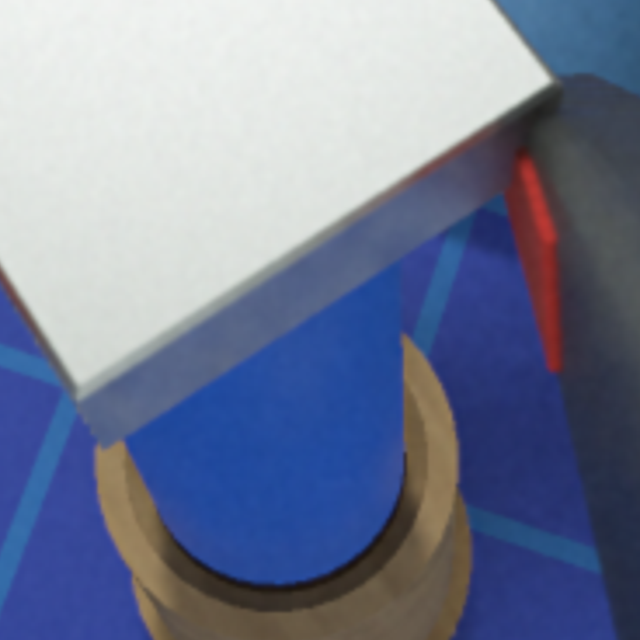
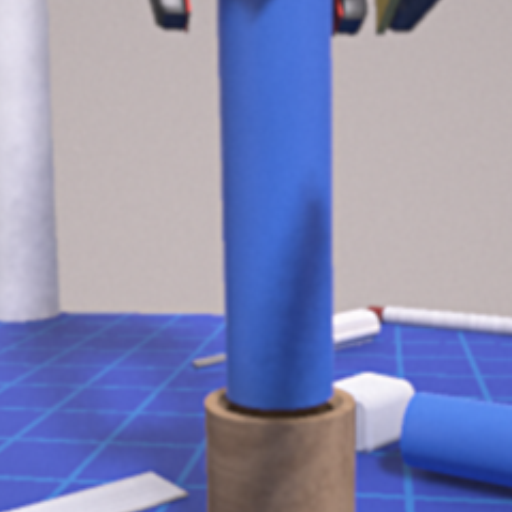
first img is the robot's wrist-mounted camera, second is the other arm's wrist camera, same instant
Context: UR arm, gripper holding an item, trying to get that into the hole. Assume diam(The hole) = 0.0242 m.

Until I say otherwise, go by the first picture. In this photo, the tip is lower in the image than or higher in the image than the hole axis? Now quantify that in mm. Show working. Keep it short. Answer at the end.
Tip at x=274, y=451, hole at x=275, y=456
Gap along the axis ≈ 1.6 mm
Pushed straight in, it lands at x=275, y=455
Its miss has a component of 1.1 px toward the top of the picture
Scale that way ≈ 10.74 px/mm
Offset = 1.1 / 10.74 = 0.1 mm
=> 0.1 mm higher
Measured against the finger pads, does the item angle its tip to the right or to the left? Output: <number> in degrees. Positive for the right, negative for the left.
-1
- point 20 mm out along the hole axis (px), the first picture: x=261, y=404
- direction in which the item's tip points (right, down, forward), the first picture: [0.10, 0.40, 0.91]
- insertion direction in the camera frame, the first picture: [0.10, 0.40, 0.91]
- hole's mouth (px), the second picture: x=280, y=399
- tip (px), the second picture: x=280, y=392
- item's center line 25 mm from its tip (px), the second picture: x=278, y=281
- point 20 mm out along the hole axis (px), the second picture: x=279, y=311
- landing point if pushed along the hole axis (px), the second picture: x=280, y=399
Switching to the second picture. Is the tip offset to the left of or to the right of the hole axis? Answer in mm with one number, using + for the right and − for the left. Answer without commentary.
0.0
